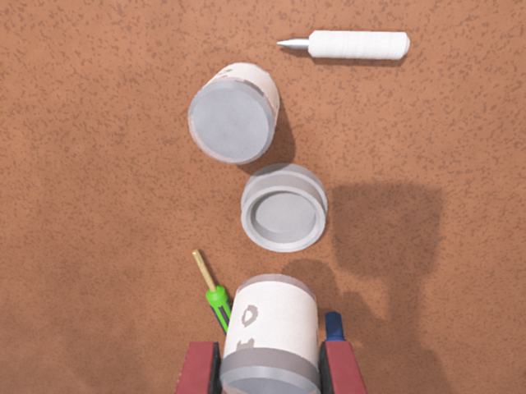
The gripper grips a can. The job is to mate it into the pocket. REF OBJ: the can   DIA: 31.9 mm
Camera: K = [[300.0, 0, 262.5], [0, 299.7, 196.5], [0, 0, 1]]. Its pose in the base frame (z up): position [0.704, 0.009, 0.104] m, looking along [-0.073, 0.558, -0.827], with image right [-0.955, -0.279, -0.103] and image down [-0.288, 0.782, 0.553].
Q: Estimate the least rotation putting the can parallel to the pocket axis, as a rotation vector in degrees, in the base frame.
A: [0, 0, 0]
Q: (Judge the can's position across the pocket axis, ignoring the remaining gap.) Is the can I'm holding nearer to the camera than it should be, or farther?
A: It's farther than it should be.
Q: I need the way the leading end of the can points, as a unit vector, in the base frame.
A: [0.00, 0.00, -1.00]
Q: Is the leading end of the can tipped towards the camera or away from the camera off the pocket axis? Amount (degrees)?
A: 0°
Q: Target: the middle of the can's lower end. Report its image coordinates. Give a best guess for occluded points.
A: [275, 297]
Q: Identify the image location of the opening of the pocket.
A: [282, 221]
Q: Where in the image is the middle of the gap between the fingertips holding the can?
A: [269, 360]
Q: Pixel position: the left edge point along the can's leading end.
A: [241, 294]
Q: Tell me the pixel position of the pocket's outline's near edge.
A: [284, 193]
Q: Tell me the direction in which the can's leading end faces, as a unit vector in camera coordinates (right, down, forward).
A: [0.10, -0.55, 0.83]
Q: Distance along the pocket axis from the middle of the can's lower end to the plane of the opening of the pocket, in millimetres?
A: 42 mm
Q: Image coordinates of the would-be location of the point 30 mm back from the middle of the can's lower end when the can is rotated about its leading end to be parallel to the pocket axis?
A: [269, 376]
